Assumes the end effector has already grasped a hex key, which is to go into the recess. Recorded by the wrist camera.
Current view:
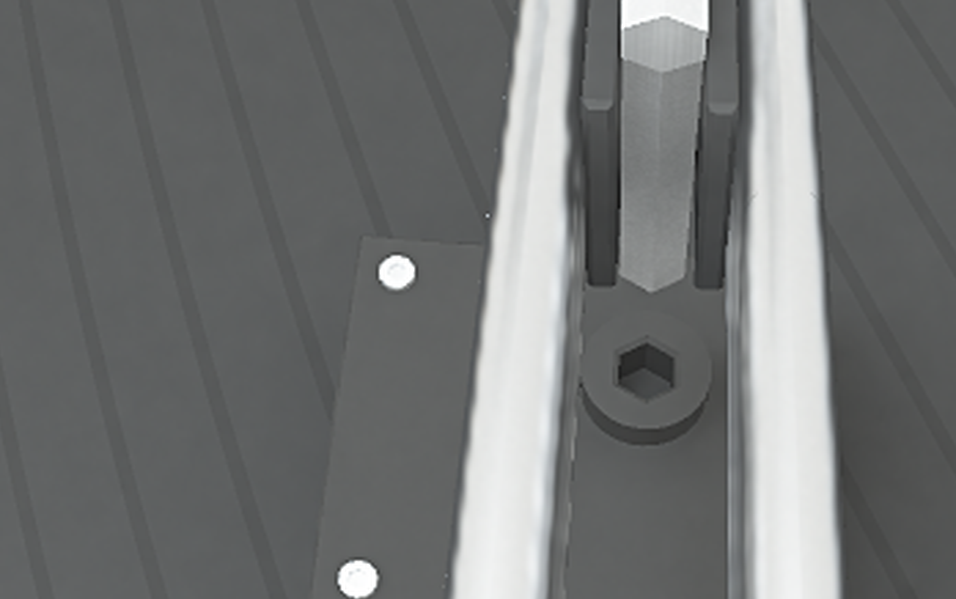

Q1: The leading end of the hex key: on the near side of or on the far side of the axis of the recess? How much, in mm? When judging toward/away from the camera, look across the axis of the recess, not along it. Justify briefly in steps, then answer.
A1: Tip at [652, 262], recess at [646, 368]
Gap along the axis ≈ 34.2 mm
Pushed straight in, it lands at [636, 400]
Its miss has a component of 32.6 px to the near side
Scale that way ≈ 8.05 px/mm
Offset = 32.6 / 8.05 = 4.0 mm
Answer: Near side, 4.0 mm

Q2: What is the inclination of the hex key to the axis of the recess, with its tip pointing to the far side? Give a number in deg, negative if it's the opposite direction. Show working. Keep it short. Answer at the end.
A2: Tip at [652, 262]
30 mm back along its center line: [661, 79]
If it were straight, that would be at [674, 79]
The difference has a component of 1.8 px to the near side
At about 10.87 px/mm, that's 1.8 / 10.87 = 0.2 mm
Its tail end leans asin(0.2 / 30) = 0° that way
Answer: 0

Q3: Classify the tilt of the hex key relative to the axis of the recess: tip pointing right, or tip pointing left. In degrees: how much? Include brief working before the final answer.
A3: Tip at [652, 262]
30 mm back along its center line: [661, 79]
If it were straight, that would be at [674, 79]
The difference has a component of 12.5 px left
At about 13.27 px/mm, that's 12.5 / 13.27 = 0.9 mm
Its tail end leans asin(0.9 / 30) = 2° that way, so its tip points right
Answer: Right, 2°
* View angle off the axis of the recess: 23°
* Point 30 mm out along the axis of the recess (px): [662, 246]
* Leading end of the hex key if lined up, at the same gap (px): [665, 225]
